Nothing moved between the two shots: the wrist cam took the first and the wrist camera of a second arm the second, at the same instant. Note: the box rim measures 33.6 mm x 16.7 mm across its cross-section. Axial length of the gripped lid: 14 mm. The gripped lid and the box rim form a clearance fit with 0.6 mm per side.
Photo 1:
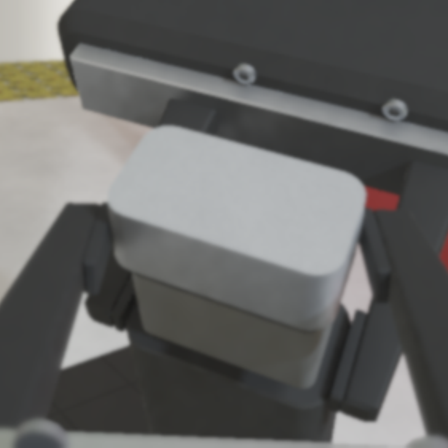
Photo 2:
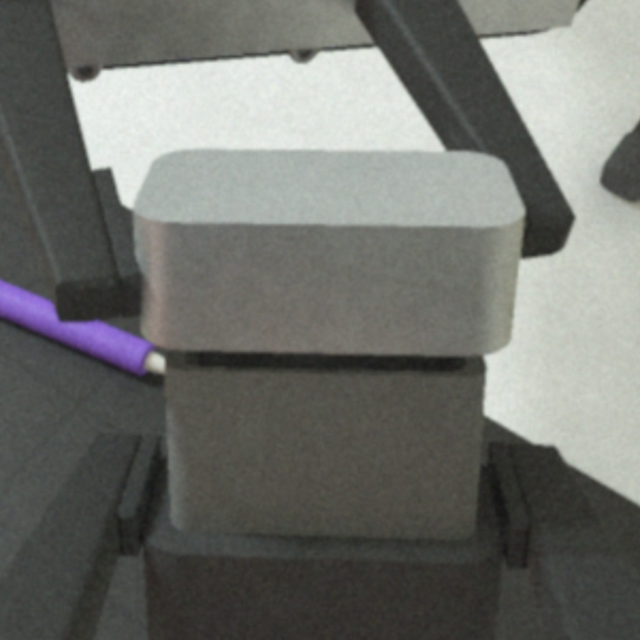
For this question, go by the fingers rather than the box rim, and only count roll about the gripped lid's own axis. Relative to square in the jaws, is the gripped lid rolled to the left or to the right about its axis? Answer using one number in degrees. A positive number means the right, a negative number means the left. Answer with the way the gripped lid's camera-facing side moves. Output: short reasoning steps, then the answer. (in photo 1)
Across its leading end, its midline runs from [133, 217] to [346, 285]
Square in the fingers, that would run from [122, 246] to [349, 252]
So it's rolled about 20° to the left
=> -20
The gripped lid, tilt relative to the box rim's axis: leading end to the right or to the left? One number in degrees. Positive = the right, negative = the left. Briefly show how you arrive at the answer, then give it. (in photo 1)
Leading end at [234, 249]
10 mm back along its center line: [235, 210]
If it were straight, that would be at [233, 214]
The difference has a component of 2.0 px to the right
At about 6.28 px/mm, that's 2.0 / 6.28 = 0.3 mm
Its tail end leans asin(0.3 / 10) = 2° that way, so its leading end points to the left
=> -2
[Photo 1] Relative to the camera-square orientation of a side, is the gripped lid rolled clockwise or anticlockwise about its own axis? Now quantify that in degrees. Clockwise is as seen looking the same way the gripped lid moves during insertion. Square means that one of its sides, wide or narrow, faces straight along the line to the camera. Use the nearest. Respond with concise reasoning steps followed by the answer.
Across its leading end, its midline runs from [133, 217] to [346, 285]
Square to the camera, that would run from [122, 246] to [349, 252]
So it's rolled about 20° clockwise
=> 20° clockwise
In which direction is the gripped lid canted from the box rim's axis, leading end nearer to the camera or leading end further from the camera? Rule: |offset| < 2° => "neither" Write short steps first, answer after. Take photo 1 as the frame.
Leading end at [234, 249]
10 mm back along its center line: [235, 210]
If it were straight, that would be at [233, 214]
The difference has a component of 3.9 px further from the camera
At about 5.13 px/mm, that's 3.9 / 5.13 = 0.8 mm
Its tail end leans asin(0.8 / 10) = 5° that way, so its leading end points nearer to the camera
=> nearer
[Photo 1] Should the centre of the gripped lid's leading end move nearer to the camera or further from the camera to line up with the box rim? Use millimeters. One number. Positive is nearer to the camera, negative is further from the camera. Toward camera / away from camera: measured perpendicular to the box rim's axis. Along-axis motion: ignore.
0.0
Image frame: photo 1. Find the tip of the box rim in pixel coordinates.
[235, 262]
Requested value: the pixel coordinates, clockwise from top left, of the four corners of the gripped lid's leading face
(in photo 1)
[158, 176], [361, 236], [329, 339], [105, 262]
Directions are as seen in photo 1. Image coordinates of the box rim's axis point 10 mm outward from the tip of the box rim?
[233, 228]
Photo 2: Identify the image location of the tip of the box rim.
[324, 339]
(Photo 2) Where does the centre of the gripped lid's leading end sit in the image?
[325, 305]
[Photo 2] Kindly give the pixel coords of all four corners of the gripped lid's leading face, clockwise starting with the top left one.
[164, 261], [489, 266], [518, 359], [134, 351]
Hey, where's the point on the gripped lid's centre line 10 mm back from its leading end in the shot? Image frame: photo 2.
[326, 220]
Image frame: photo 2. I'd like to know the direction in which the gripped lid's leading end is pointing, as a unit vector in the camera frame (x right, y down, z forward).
[0.01, 0.90, 0.43]
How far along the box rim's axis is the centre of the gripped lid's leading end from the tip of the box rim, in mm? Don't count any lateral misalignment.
4.0 mm
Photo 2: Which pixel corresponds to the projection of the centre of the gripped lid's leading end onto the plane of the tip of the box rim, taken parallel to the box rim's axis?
[324, 339]
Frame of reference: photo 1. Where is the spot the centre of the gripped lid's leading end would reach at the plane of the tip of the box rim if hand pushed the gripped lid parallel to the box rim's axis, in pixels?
[235, 262]
